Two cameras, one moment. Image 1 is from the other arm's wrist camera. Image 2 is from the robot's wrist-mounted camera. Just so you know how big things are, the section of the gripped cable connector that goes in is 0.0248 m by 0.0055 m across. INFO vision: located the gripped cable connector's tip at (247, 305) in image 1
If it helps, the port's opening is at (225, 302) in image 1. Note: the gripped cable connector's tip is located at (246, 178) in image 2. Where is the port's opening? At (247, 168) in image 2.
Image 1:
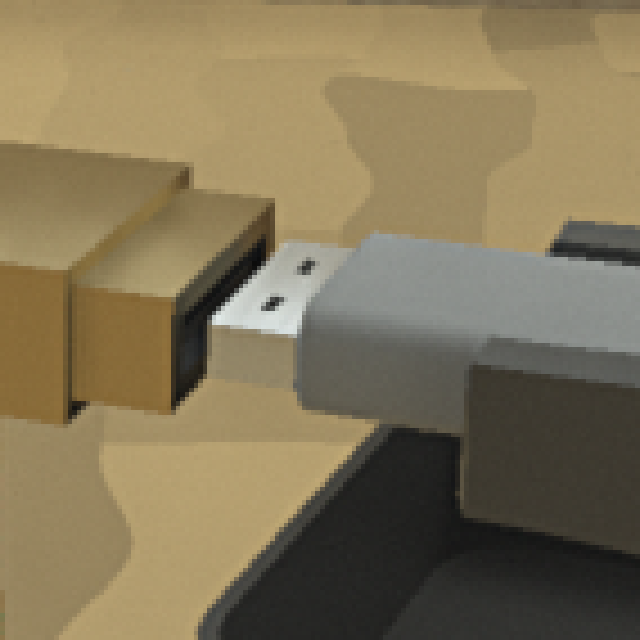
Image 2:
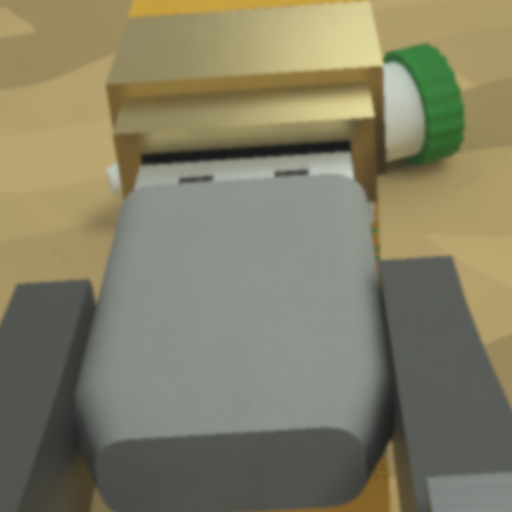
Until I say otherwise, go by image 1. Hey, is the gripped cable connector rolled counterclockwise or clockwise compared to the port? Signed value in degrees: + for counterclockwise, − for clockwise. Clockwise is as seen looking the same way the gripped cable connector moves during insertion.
0.0
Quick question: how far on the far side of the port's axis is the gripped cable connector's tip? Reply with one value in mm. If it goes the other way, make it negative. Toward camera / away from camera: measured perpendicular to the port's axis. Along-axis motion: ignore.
0.0
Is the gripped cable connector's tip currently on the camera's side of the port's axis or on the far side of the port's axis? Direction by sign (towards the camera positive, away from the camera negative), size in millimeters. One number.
0.0
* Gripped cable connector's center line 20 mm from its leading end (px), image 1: (446, 334)
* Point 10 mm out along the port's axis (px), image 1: (322, 316)
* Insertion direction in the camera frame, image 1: [-0.92, -0.14, 0.36]
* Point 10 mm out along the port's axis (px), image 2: (245, 213)
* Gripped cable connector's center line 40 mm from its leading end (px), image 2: (234, 415)
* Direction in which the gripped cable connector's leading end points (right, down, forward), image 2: [-0.01, -0.45, 0.89]
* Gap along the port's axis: 2.3 mm
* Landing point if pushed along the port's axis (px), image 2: (247, 168)
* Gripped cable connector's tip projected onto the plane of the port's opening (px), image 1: (225, 302)
